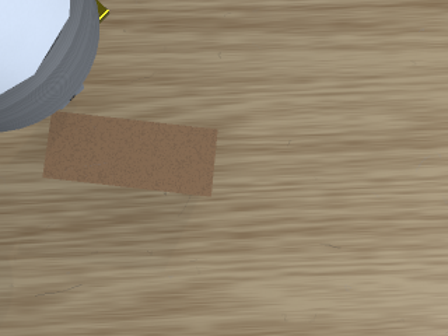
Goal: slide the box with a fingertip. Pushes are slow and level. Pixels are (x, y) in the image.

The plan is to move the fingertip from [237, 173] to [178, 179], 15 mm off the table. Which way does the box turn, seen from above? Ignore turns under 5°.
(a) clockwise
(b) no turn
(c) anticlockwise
a
